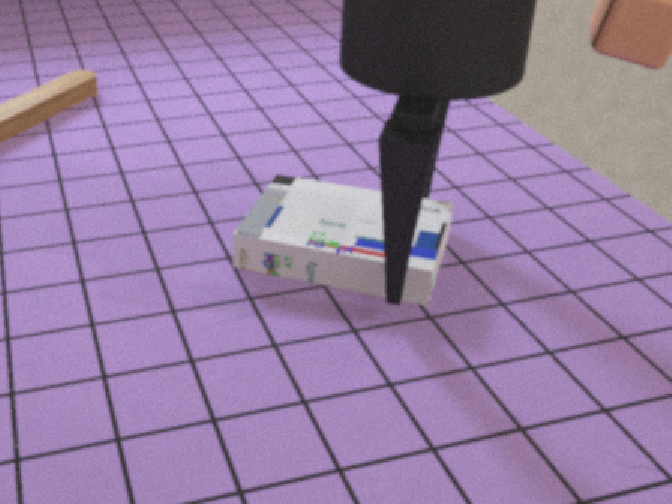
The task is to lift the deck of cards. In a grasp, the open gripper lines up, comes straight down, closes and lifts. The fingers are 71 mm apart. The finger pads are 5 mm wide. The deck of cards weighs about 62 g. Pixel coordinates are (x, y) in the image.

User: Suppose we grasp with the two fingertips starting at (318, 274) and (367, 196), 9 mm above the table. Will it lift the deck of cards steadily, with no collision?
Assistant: Yes.
